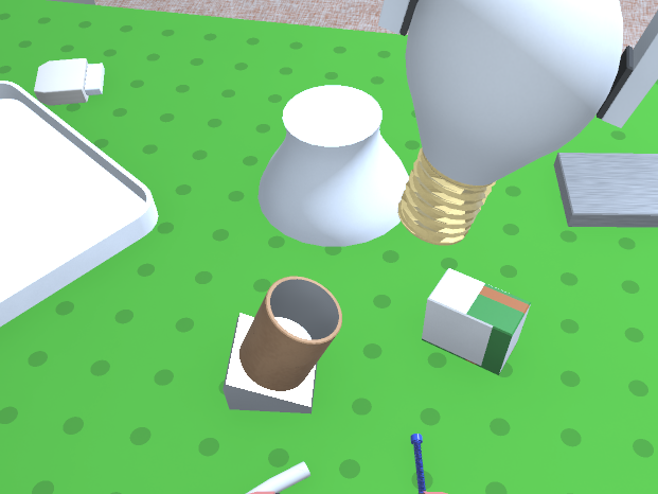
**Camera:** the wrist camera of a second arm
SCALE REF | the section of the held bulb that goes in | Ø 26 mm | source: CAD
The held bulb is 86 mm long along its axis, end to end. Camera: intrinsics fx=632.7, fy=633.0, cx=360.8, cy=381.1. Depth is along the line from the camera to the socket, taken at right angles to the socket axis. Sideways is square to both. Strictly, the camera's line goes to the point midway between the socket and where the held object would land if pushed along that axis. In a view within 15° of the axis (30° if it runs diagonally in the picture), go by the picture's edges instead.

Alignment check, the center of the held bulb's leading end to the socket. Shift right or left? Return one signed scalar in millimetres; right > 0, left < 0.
-19.6

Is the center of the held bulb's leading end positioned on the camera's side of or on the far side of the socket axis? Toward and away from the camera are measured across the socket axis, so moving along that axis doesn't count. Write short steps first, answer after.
Leading end at (432, 220), socket at (305, 308)
Gap along the axis ≈ 45.3 mm
Pushed straight in, it lands at (375, 296)
Its miss has a component of 49.4 px away from the camera
Scale that way ≈ 1.92 px/mm
Offset = 49.4 / 1.92 = 25.7 mm
Answer: far side

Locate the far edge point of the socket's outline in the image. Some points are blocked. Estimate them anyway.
(320, 287)

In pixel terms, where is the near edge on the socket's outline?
(288, 331)

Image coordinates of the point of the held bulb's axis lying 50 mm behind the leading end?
(496, 84)

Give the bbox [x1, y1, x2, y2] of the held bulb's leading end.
[399, 196, 464, 245]

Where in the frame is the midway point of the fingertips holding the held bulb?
(503, 67)

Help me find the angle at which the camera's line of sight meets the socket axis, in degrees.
41°

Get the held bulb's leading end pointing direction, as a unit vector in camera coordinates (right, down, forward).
[-0.26, 0.55, 0.80]
